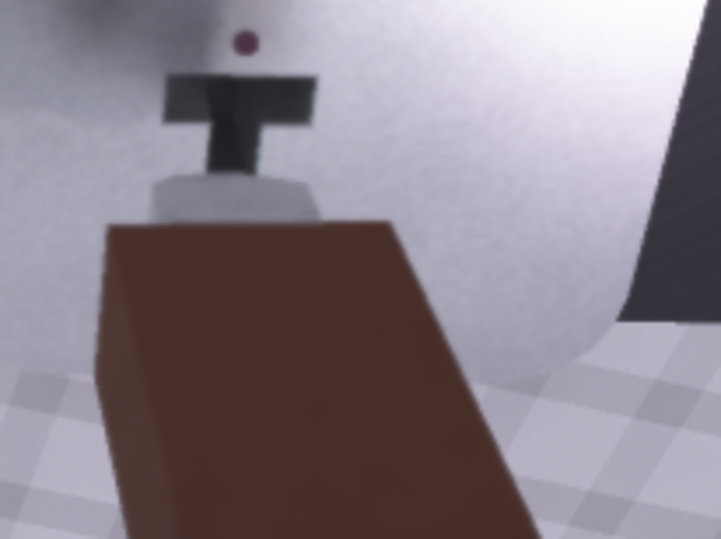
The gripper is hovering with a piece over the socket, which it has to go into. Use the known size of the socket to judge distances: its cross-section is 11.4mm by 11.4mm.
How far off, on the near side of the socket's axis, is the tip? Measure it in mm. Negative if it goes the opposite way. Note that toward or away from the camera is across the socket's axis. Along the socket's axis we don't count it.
+1.6

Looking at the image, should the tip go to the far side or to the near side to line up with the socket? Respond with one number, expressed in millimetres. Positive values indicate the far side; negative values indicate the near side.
+1.6

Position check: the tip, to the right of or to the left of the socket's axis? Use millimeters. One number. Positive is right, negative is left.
-3.1

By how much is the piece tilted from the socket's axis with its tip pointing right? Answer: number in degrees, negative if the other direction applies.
-4

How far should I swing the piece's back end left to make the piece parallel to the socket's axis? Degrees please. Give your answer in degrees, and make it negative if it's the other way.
+4

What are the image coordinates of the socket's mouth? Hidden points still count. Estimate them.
(234, 139)

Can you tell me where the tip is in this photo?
(205, 200)

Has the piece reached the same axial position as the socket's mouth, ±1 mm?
no

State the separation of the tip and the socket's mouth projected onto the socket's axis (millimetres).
10.1

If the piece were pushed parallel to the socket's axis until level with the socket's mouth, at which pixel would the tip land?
(192, 130)

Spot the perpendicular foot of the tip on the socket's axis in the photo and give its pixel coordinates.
(250, 210)

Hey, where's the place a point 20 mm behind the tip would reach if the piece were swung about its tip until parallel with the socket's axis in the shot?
(236, 367)
